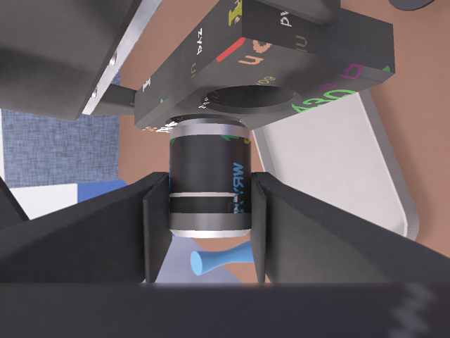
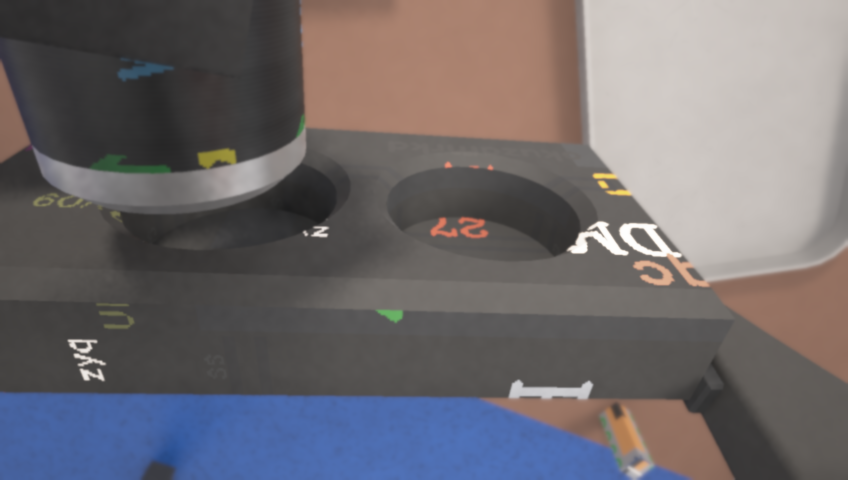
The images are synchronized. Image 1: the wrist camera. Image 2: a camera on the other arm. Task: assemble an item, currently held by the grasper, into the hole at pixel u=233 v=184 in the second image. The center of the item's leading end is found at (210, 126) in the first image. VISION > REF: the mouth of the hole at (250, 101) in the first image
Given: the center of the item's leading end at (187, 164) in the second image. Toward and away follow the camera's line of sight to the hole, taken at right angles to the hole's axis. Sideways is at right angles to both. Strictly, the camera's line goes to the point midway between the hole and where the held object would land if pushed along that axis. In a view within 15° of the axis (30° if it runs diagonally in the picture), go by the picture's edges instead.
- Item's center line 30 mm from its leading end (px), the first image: (210, 221)
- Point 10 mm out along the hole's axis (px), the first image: (251, 130)
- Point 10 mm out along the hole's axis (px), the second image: (224, 117)
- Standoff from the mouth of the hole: 9.9 mm
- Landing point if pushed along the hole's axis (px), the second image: (201, 240)
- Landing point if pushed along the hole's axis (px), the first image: (210, 95)

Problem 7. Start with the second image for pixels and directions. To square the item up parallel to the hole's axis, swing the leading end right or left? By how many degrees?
0°

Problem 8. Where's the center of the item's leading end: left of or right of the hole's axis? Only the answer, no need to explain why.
Left

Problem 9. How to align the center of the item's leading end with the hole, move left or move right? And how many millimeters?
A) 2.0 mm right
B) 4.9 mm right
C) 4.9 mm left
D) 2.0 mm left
B

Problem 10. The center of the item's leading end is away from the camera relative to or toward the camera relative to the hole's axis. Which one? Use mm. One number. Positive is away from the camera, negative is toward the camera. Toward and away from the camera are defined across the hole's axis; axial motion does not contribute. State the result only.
-14.0
